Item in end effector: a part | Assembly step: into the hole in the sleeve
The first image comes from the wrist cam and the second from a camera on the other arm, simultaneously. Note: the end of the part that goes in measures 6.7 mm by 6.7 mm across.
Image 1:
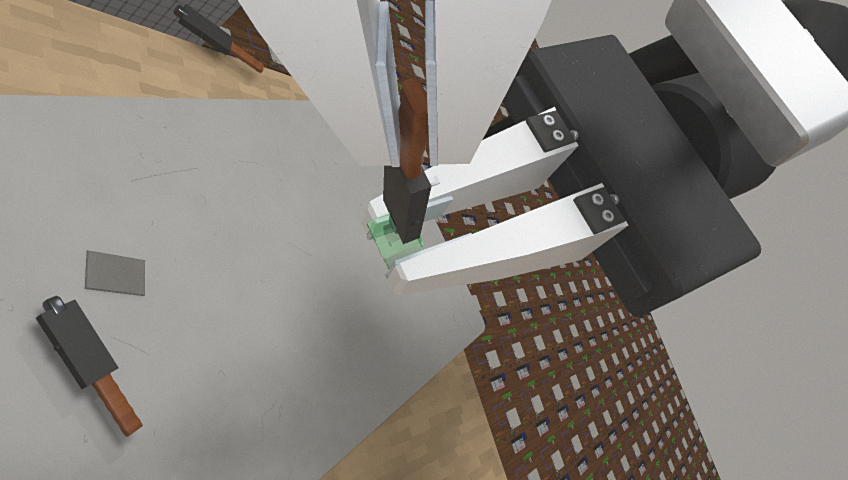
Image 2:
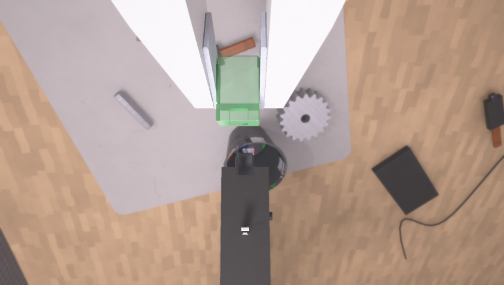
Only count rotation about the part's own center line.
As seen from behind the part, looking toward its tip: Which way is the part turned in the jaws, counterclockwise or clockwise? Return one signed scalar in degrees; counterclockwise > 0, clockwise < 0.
24
